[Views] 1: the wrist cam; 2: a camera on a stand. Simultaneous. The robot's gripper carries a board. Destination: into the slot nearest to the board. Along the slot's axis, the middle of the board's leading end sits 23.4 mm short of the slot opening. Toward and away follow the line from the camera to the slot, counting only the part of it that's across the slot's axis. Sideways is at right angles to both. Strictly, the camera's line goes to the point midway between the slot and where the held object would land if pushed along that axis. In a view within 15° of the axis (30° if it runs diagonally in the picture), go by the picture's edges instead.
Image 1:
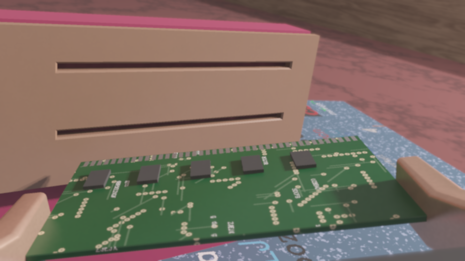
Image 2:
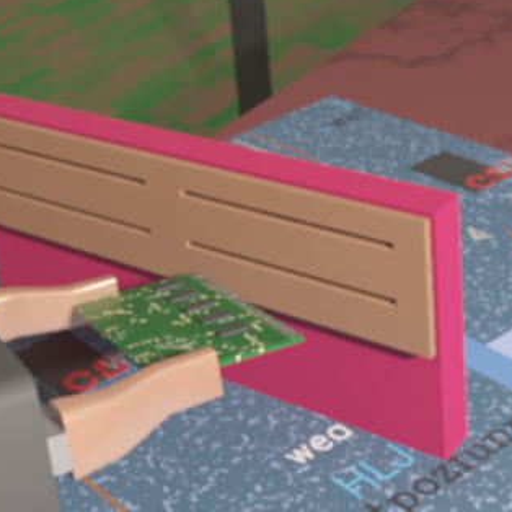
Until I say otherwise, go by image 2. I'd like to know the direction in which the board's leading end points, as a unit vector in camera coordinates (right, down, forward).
[0.94, -0.20, 0.29]
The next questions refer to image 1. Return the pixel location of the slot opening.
[185, 124]
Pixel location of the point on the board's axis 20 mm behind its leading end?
[223, 179]
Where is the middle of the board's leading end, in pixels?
[220, 150]
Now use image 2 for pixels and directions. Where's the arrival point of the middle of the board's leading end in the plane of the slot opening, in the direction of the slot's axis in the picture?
[284, 271]
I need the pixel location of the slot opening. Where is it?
[284, 271]
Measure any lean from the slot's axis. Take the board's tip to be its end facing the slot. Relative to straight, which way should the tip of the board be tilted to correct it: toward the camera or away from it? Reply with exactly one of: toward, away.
away
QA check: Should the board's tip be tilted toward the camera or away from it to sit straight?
The tip should be tilted 21° away from the camera.
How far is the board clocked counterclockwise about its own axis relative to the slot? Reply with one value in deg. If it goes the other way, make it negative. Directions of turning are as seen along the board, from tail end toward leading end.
12
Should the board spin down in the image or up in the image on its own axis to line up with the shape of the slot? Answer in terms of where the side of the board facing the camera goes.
Down
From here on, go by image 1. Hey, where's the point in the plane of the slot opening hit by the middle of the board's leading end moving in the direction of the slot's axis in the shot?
[185, 124]
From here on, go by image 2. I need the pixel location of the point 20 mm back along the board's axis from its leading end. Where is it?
[190, 318]
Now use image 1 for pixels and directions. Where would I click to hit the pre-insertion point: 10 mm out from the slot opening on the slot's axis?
[199, 134]
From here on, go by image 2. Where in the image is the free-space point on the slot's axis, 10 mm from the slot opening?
[268, 284]
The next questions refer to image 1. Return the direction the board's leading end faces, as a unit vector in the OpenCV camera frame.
[-0.06, -0.34, 0.94]
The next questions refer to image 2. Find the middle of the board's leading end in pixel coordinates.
[245, 302]
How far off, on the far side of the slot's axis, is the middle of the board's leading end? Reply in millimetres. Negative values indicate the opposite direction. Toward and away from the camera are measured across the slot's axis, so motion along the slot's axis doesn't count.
0.0
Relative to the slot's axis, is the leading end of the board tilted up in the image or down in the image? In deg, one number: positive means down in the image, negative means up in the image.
20
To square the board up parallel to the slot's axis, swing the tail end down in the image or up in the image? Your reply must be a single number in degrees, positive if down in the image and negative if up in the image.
20
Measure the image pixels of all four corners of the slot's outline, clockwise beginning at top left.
[190, 242], [390, 299], [390, 305], [190, 247]
